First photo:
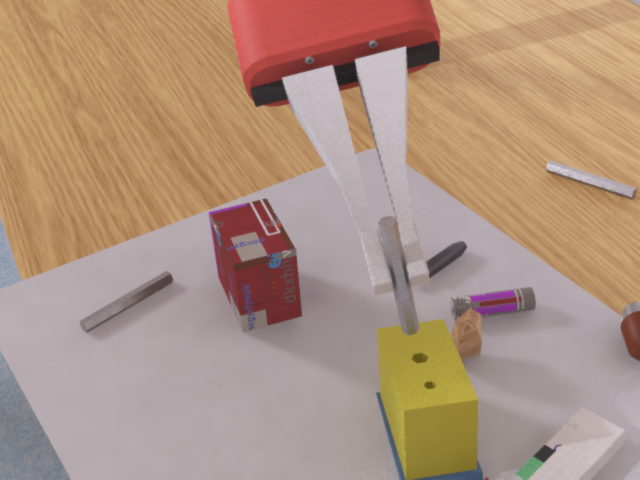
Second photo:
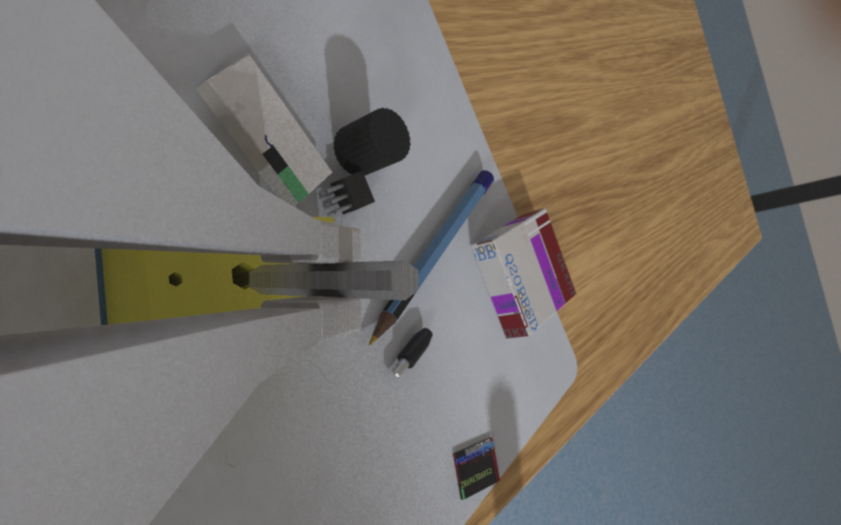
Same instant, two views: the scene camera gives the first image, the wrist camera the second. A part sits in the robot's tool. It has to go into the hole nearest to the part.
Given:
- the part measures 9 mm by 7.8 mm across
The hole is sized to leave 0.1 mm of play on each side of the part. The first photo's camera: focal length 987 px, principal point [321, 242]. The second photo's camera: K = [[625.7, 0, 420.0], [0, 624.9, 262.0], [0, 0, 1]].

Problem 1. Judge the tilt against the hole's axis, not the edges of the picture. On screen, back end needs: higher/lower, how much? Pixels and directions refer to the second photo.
Higher, 9°
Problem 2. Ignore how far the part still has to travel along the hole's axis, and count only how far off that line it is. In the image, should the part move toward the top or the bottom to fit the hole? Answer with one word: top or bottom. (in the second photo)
top
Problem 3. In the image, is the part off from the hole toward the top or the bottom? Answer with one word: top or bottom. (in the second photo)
bottom
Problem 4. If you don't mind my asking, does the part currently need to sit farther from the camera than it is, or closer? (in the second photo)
farther
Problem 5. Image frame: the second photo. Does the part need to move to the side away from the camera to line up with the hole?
Yes
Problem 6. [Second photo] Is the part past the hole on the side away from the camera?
No
